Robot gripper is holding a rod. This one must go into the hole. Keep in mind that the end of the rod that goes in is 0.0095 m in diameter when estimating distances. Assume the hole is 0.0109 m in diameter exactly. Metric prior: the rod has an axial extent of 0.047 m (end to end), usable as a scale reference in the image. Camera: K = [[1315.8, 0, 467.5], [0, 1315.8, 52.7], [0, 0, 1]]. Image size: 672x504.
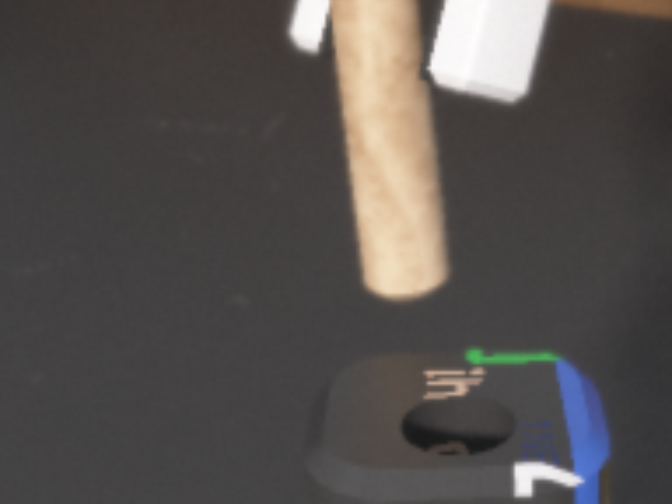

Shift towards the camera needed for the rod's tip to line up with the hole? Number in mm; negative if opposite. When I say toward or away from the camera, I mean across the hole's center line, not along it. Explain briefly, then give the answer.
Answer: Tip at (408, 284), hole at (458, 424)
Gap along the axis ≈ 2.9 mm
Pushed straight in, it lands at (409, 308)
Its miss has a component of 116.5 px further from the camera
Scale that way ≈ 4.61 px/mm
Offset = 116.5 / 4.61 = 25.3 mm
=> 25.3

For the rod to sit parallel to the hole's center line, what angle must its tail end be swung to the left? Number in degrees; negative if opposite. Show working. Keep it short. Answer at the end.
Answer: Tip at (408, 284)
30 mm back along its center line: (377, 25)
If it were straight, that would be at (397, 22)
The difference has a component of 19.2 px to the left
At about 9.5 px/mm, that's 19.2 / 9.5 = 2.0 mm
Its tail end leans asin(2.0 / 30) = 4° that way, so its tip points to the right
=> -4

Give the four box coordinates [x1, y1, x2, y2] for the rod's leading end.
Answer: [377, 270, 439, 299]

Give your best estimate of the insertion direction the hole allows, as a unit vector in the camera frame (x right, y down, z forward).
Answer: [0.03, 0.97, 0.25]

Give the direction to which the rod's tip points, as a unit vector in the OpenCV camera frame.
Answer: [0.09, 0.96, 0.28]
